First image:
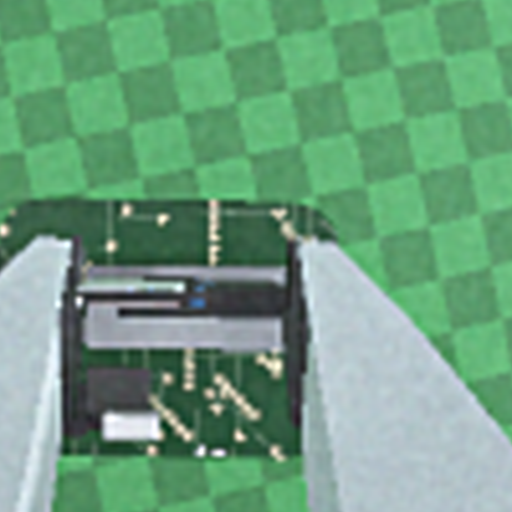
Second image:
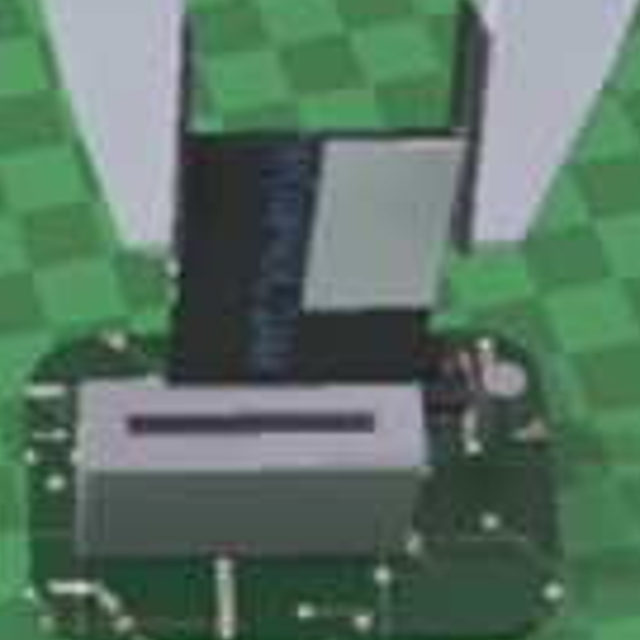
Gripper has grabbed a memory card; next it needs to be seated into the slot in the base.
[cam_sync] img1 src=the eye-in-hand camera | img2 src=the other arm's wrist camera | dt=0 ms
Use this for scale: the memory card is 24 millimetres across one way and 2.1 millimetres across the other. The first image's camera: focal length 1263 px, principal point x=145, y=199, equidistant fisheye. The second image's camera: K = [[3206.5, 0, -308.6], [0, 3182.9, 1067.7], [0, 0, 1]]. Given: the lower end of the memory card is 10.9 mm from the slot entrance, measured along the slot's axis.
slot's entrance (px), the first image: x=201, y=309
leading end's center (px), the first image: x=184, y=285
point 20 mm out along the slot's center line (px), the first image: x=204, y=317
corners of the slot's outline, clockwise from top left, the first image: x=116, y=298, x=286, y=300, x=286, y=319, x=116, y=317
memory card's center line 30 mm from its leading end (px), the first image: x=184, y=297
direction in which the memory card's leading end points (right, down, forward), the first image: [0.03, 0.02, 1.00]
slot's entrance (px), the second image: x=251, y=423
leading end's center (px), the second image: x=289, y=380
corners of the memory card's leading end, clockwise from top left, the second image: x=163, y=373, x=415, y=370, x=416, y=387, x=164, y=389
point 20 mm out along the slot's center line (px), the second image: x=267, y=286
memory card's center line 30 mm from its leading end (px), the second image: x=323, y=153
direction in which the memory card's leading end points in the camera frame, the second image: [0.06, 0.48, 0.87]
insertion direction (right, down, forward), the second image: [0.07, 0.47, 0.88]
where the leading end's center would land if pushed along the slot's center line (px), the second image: x=279, y=453
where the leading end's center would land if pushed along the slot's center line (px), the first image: x=183, y=282
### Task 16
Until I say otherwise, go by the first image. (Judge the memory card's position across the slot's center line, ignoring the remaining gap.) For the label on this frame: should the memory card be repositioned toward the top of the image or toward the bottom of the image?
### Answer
Bottom
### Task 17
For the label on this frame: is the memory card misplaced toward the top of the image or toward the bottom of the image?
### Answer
Top
